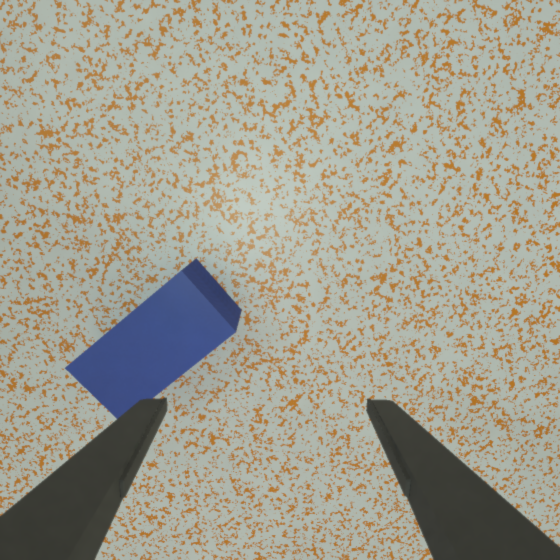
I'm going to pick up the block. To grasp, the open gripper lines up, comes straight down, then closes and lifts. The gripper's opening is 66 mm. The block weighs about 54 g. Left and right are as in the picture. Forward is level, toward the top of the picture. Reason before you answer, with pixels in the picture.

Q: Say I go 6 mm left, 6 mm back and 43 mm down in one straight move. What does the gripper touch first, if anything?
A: Path of the gripper's tip: [267, 404] to [254, 365]
Height above the table: 57 mm to 14 mm
After 28 mm, a finger hits the block at [173, 381].
Answer: The block
